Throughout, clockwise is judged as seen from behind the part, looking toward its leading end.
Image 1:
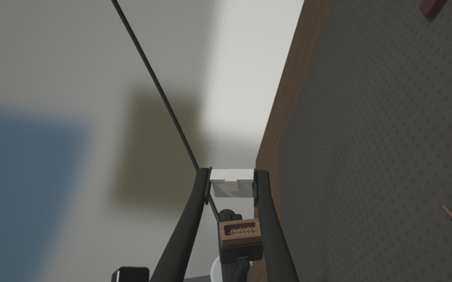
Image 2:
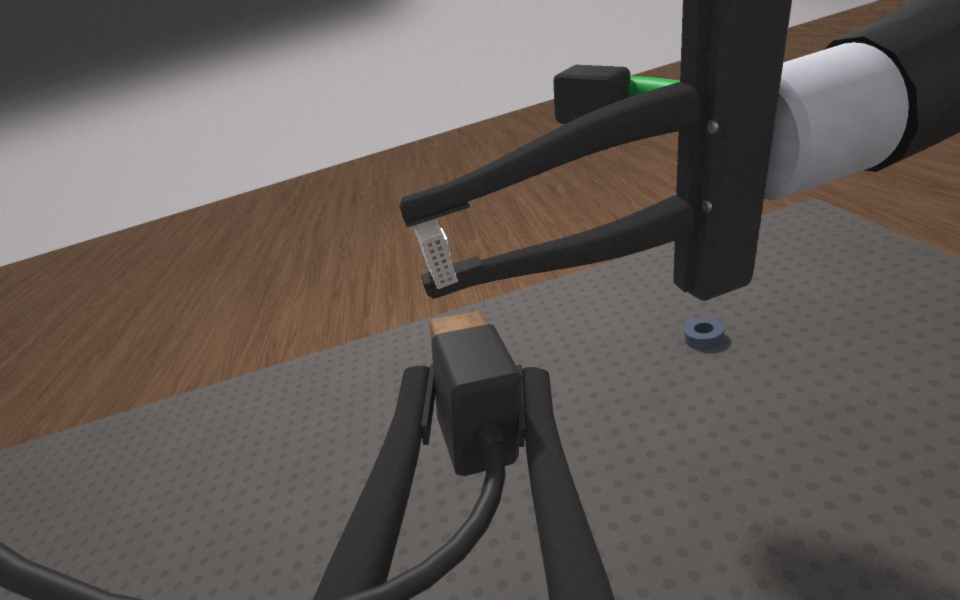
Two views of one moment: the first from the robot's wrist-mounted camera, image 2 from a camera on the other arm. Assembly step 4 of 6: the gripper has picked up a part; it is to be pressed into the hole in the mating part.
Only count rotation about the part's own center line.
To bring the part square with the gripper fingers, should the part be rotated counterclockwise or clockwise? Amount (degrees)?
counterclockwise, 3.0°
